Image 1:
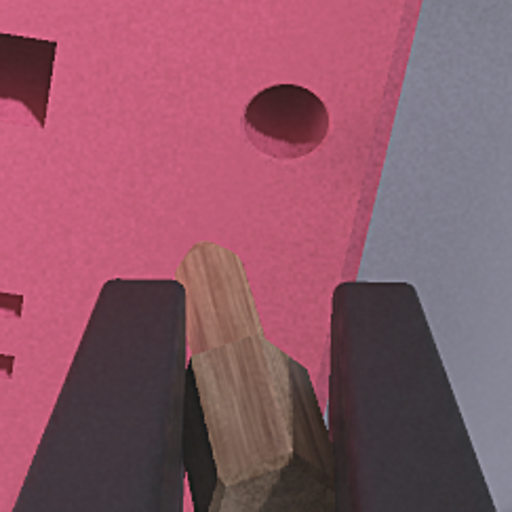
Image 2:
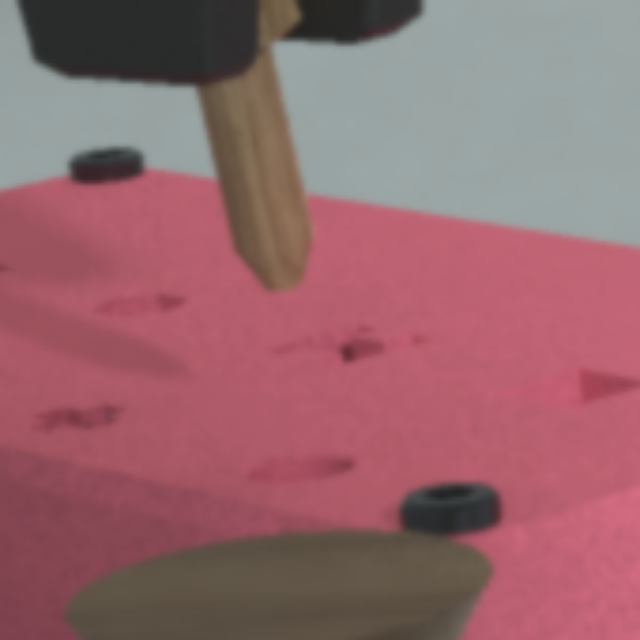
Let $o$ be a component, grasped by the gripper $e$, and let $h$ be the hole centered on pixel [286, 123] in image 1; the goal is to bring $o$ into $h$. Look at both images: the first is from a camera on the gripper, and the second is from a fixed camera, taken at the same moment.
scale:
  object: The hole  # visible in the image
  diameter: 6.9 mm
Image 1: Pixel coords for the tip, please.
(203, 254)
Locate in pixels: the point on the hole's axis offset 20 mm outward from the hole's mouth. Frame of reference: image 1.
(287, 258)
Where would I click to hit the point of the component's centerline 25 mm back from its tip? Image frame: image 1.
(259, 460)
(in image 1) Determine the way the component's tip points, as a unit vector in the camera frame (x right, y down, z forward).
[-0.19, -0.40, 0.90]
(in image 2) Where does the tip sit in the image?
(284, 284)
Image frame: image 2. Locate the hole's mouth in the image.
(300, 467)
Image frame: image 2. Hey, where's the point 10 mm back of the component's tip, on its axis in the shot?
(251, 144)
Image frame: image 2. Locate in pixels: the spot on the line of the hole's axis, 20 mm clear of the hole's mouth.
(271, 165)
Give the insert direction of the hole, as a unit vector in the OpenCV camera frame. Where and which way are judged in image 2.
[0.06, 0.98, 0.19]
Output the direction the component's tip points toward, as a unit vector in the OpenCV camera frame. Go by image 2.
[0.16, 0.93, 0.34]
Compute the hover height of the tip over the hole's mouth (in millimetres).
10.2 mm
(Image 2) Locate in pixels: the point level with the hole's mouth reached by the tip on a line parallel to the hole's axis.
(298, 434)
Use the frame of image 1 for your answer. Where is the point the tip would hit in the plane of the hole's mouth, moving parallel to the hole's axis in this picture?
(208, 186)
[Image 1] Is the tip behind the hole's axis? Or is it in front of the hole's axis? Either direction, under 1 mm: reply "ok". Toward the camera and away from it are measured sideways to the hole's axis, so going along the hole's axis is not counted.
behind
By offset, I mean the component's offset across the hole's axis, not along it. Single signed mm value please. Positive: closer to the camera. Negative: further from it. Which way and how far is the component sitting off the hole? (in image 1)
-6.1
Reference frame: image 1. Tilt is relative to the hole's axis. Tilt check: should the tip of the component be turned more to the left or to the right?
right
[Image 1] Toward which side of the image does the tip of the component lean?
Left
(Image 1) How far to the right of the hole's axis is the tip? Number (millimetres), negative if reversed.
-6.2
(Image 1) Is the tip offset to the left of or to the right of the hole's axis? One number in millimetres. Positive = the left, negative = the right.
6.2
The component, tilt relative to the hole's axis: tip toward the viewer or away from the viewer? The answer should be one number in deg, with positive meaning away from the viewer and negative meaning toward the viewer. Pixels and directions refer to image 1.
0.4
